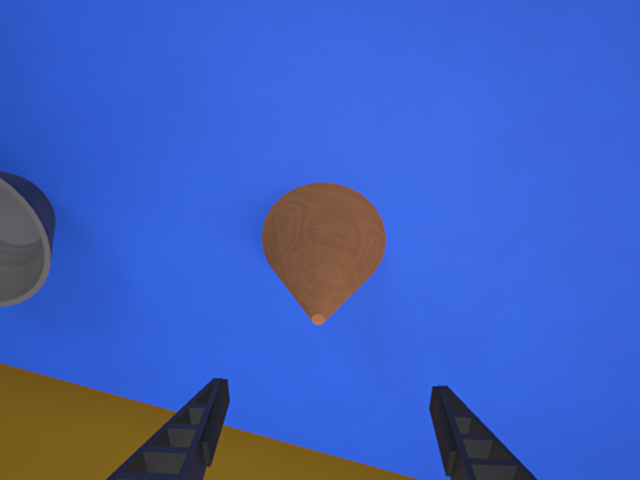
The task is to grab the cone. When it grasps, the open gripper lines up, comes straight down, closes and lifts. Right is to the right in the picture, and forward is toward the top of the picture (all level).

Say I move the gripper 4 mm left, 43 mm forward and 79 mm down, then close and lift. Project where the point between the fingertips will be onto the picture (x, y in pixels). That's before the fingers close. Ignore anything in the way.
[324, 197]

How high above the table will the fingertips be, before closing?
67 mm

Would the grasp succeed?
No
